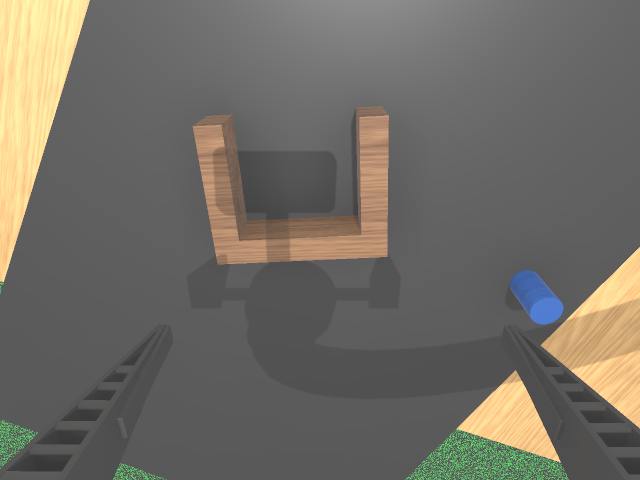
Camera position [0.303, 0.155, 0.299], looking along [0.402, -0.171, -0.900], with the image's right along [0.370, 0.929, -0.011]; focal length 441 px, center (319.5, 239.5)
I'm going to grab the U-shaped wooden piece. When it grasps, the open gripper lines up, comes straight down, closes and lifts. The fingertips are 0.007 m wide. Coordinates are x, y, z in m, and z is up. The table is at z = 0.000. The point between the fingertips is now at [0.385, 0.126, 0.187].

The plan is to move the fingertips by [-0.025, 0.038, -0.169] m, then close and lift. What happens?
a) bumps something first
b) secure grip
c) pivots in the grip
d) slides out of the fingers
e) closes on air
b
